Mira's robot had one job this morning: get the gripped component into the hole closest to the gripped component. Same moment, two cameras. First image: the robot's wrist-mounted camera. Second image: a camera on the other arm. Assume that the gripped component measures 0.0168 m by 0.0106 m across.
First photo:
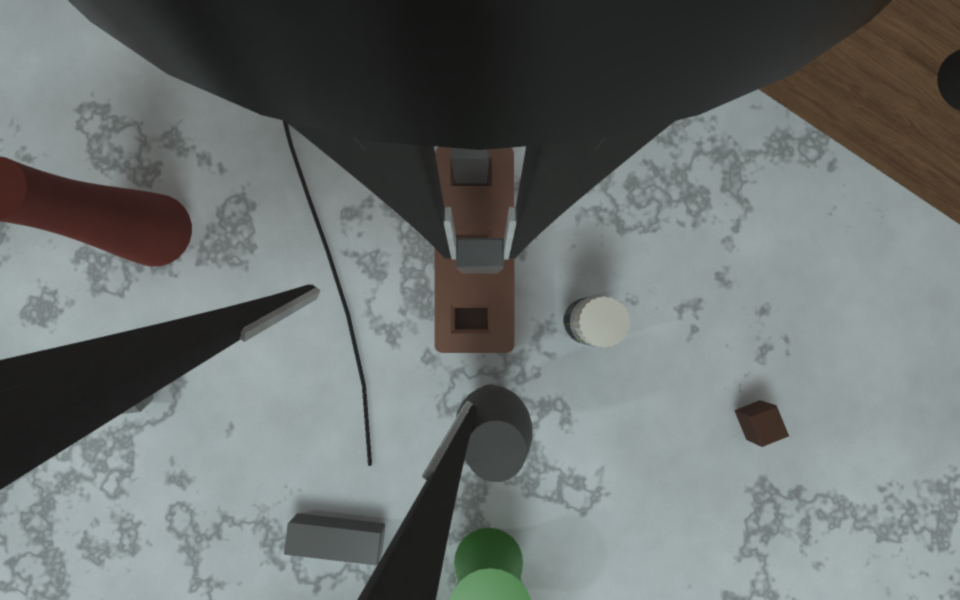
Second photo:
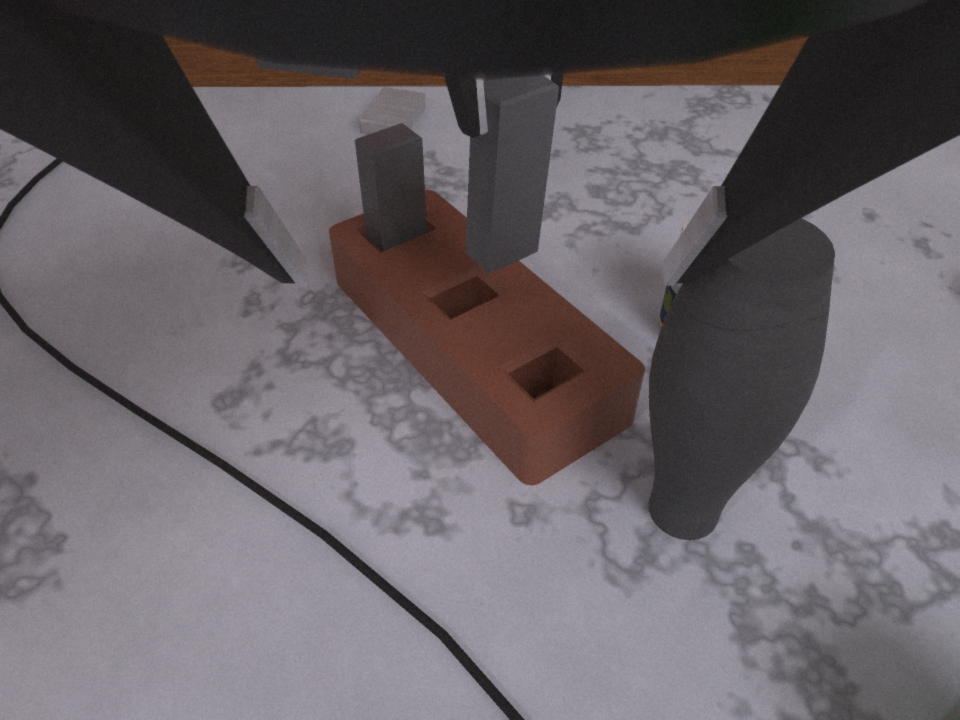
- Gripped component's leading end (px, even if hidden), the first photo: [479, 262]
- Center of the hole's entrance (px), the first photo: [471, 244]
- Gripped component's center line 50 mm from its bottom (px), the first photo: [480, 252]
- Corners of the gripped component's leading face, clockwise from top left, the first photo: [463, 252], [495, 252], [495, 272], [463, 272]
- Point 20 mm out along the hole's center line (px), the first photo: [470, 237]
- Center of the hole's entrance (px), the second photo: [464, 291]
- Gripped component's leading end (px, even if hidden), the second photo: [501, 254]
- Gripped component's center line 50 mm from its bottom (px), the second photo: [515, 85]
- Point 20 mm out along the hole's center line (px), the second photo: [463, 237]
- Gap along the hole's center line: 20 mm
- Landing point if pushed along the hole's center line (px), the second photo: [499, 307]
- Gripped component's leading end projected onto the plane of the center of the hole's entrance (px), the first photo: [479, 267]

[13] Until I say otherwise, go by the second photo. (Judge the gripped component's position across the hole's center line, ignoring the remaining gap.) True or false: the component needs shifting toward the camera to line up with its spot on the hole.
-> False

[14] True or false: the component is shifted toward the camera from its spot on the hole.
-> True

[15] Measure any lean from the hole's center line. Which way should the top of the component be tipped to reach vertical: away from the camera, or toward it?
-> away
